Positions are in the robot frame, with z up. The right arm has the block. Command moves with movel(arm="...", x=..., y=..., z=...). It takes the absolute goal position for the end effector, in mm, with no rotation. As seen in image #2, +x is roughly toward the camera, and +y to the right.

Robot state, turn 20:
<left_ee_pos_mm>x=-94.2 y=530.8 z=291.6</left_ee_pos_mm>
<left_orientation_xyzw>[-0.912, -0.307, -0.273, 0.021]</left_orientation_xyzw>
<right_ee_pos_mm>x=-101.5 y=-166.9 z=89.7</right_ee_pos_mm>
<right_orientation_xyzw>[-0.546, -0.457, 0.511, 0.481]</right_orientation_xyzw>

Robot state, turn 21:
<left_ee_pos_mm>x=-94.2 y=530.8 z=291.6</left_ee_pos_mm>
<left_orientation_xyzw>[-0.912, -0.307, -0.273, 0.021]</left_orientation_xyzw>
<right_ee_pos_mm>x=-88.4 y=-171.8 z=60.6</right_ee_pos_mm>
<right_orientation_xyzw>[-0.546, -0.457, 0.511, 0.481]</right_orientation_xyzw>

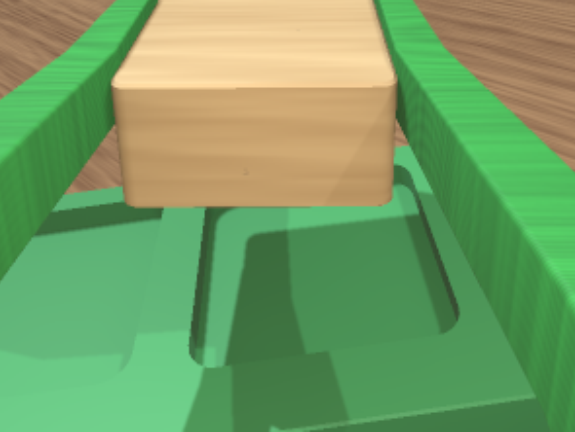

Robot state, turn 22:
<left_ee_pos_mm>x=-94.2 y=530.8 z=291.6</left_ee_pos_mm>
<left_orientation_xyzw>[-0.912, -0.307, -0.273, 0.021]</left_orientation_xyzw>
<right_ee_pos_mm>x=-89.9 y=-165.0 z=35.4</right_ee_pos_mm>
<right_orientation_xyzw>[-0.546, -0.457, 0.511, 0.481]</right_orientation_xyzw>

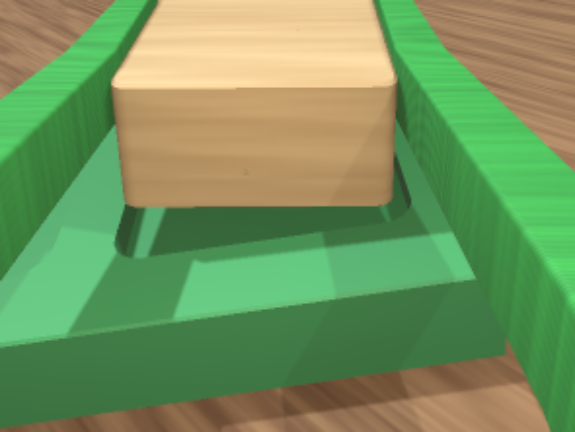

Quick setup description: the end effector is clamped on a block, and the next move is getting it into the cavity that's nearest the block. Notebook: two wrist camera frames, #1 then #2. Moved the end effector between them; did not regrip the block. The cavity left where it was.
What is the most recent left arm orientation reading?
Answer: [-0.912, -0.307, -0.273, 0.021]
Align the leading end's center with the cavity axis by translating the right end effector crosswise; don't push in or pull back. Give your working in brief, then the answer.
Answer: Now at x=-89.9 y=-165.0 z=35.4
Move by x=0.8 y=-0.8 z=0.0
x: -89.9 + 0.8 = -89.1
y: -165.0 - 0.8 = -165.8
z: 35.4 + 0.0 = 35.4
Answer: movel(arm="right", x=-89.1, y=-165.8, z=35.4)
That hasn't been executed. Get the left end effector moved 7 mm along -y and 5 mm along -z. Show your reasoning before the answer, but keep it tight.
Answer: Now at x=-94.2 y=530.8 z=291.6
Move by x=0.0 y=-7.0 z=-5.0
x: -94.2 + 0.0 = -94.2
y: 530.8 - 7.0 = 523.8
z: 291.6 - 5.0 = 286.6
Answer: movel(arm="left", x=-94.2, y=523.8, z=286.6)
